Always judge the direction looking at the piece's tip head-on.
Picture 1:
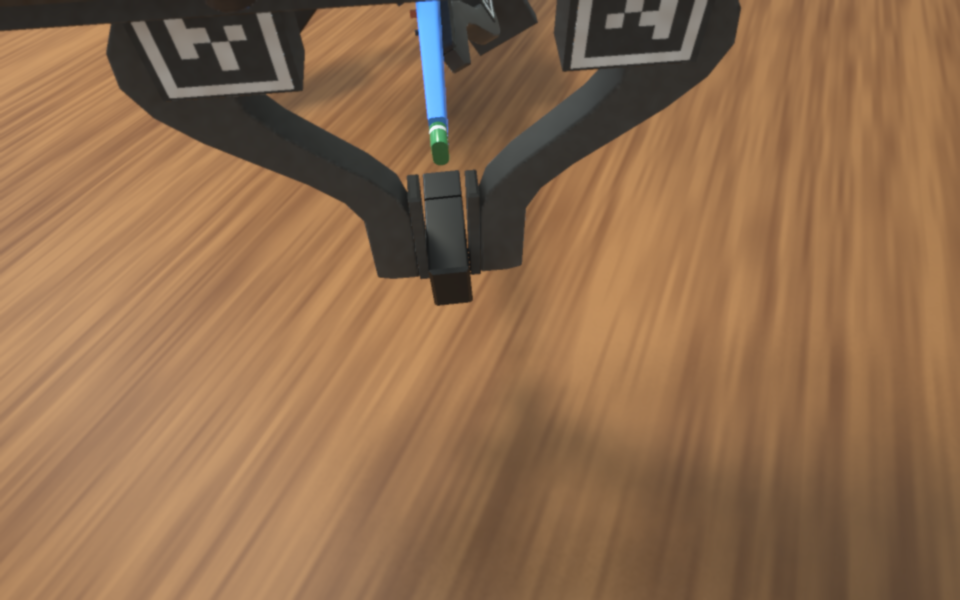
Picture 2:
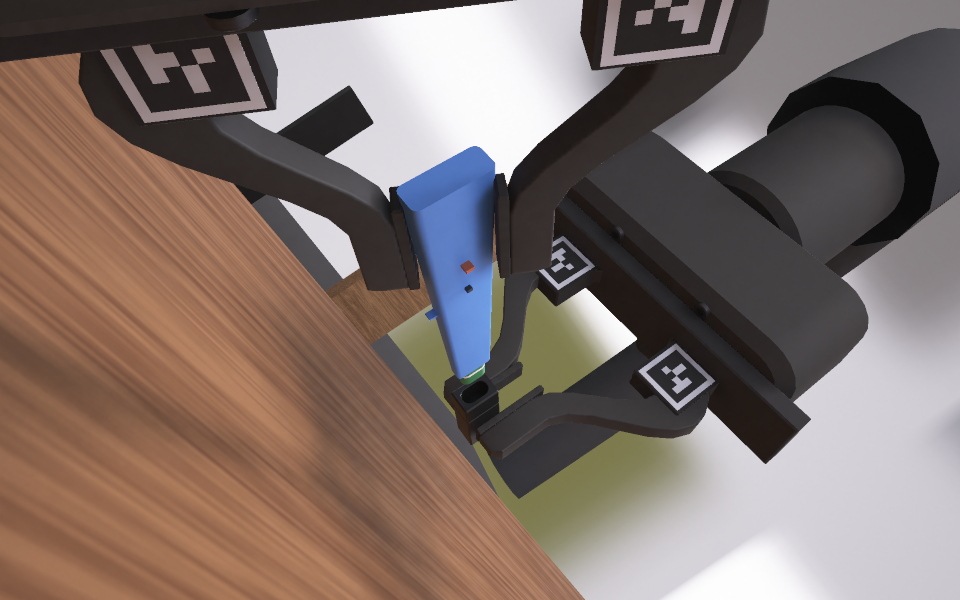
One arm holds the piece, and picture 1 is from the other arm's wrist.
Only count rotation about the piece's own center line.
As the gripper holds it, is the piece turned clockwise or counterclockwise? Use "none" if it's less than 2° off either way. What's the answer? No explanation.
Clockwise
